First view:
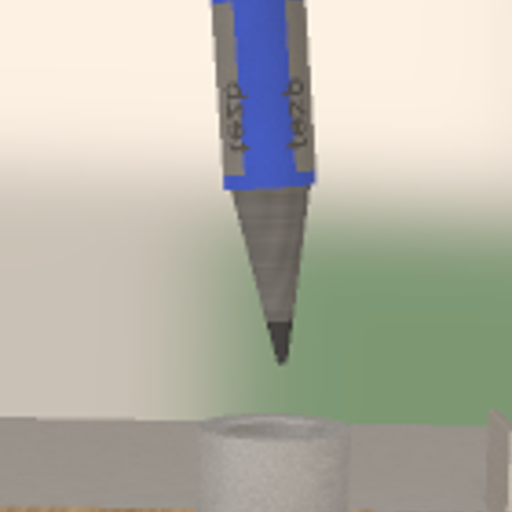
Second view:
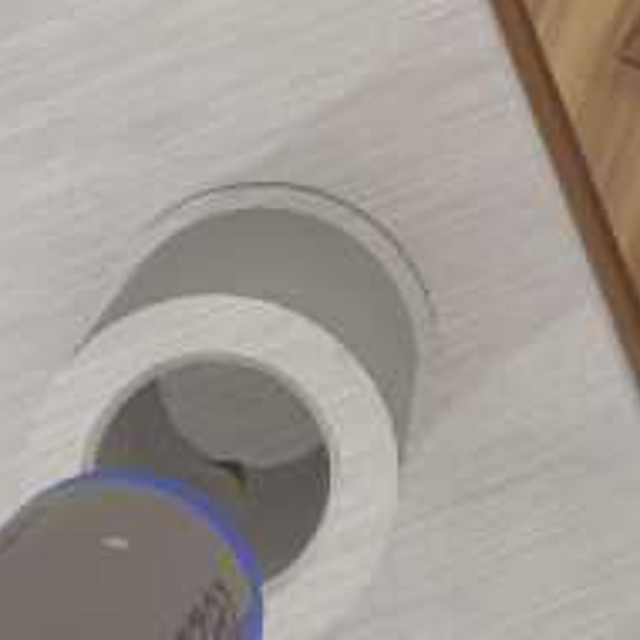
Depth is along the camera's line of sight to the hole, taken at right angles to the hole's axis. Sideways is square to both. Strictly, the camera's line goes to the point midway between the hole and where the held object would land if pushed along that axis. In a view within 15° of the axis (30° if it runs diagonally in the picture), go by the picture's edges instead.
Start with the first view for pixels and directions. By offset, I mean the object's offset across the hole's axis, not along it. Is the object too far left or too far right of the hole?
right
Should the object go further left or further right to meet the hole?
left
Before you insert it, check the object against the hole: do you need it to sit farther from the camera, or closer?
Closer
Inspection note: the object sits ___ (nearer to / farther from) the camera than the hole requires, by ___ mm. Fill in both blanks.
Farther from, 4.8 mm
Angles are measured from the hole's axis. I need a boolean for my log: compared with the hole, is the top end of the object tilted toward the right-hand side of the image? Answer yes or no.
no
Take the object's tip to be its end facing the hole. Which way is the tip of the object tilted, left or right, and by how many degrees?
Right, 5 degrees
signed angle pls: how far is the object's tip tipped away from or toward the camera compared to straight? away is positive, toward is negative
+2°
